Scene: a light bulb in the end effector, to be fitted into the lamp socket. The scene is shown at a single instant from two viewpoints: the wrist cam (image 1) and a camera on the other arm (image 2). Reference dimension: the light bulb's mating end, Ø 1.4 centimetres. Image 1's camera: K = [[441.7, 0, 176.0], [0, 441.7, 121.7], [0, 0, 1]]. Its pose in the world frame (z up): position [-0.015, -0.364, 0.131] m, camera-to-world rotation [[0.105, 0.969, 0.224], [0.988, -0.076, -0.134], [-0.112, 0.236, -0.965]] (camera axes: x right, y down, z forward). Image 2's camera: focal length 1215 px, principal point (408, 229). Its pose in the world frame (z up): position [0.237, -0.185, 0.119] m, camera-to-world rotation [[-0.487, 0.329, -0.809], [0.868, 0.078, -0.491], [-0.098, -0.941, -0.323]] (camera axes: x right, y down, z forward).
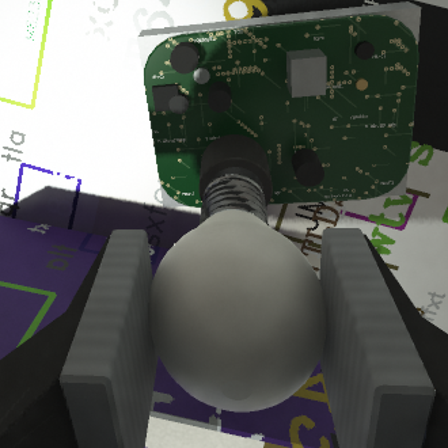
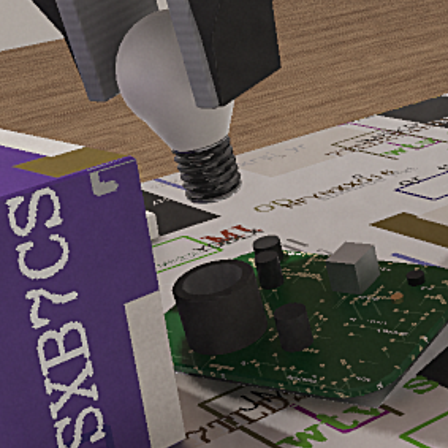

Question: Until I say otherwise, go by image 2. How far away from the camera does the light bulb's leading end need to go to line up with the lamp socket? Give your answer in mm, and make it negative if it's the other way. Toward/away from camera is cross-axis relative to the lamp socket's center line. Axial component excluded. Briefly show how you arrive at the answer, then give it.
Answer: Image 2: leading end at (215, 191), lamp socket at (212, 278)
Image 1: leading end at (233, 199), lamp socket at (235, 190)
Let g be the gap along the axis, d the offset away from image 2's camera, and s the offset to the right in image 2
s ≈ 6.0 mm
In image 2 it looks 19.7 mm out along the axis: 0.89 g + 0.45 d - 0.01 s = 19.7
In image 1 it looks 1.9 mm out along the axis: 0.52 g - 0.61 d - 0.6 s = 1.9
Solving: g = 18.7 mm, d = 6.9 mm
So: -6.9

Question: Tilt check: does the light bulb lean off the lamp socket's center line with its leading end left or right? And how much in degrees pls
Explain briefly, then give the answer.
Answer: Leading end at (215, 191)
30 mm back along its center line: (179, 73)
If it were straight, that would be at (182, 72)
The difference has a component of 3.4 px left
At about 4.5 px/mm, that's 3.4 / 4.5 = 0.8 mm
Its tail end leans asin(0.8 / 30) = 2° that way, so its leading end points right
So: right, 2°

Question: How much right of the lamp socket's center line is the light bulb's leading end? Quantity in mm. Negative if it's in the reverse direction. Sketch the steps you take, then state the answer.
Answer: Leading end at (215, 191), lamp socket at (212, 278)
Gap along the axis ≈ 18.6 mm
Pushed straight in, it lands at (233, 259)
Its miss has a component of 25.4 px right
Scale that way ≈ 4.22 px/mm
Offset = 25.4 / 4.22 = 6.0 mm
So: 6.0
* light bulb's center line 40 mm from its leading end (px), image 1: (236, 360)
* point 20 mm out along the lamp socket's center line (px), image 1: (238, 237)
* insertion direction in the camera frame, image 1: [0.09, -0.38, 0.92]
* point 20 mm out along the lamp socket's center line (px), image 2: (191, 203)
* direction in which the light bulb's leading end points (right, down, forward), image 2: [0.20, 0.87, 0.45]
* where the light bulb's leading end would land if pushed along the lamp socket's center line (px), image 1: (231, 160)

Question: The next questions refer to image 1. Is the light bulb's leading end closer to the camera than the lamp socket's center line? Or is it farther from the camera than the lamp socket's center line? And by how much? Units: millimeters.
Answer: closer, 9.1 mm

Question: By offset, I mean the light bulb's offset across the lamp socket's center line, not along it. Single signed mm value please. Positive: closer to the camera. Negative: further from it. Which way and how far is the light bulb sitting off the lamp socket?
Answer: 9.1
